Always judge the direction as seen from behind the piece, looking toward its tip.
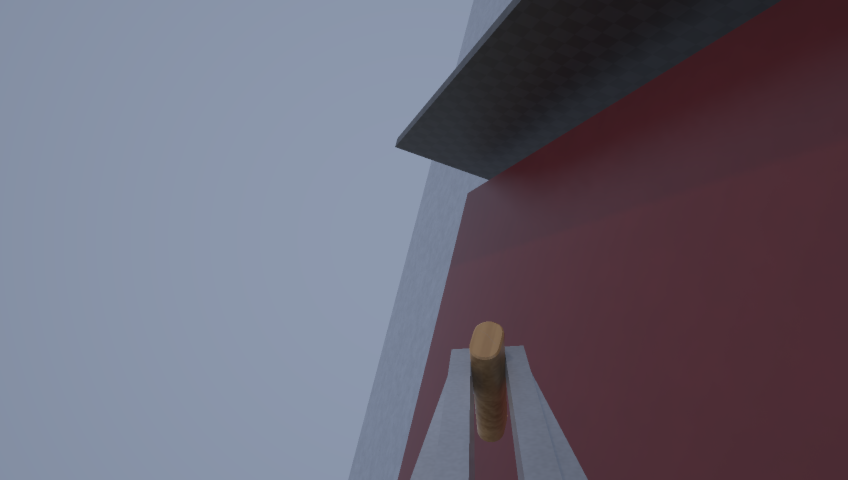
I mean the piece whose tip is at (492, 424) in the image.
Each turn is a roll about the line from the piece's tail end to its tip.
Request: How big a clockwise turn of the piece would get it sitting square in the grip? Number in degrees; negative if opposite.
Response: -15.7
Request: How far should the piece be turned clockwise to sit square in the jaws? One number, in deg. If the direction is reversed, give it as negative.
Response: -15.7
